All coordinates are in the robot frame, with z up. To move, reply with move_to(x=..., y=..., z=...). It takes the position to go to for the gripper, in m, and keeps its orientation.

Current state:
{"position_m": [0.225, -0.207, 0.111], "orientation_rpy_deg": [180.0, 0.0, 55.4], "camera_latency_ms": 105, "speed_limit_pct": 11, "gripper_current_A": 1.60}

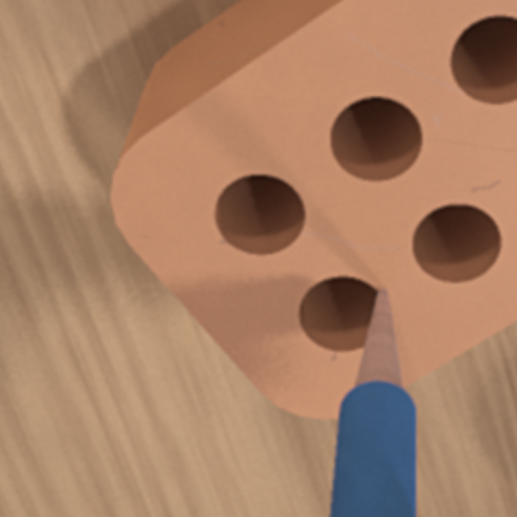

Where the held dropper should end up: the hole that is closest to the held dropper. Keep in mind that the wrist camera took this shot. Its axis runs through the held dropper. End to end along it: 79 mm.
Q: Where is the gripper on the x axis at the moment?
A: 0.225 m

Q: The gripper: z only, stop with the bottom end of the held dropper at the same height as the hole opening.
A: move_to(x=0.225, y=-0.207, z=0.111)
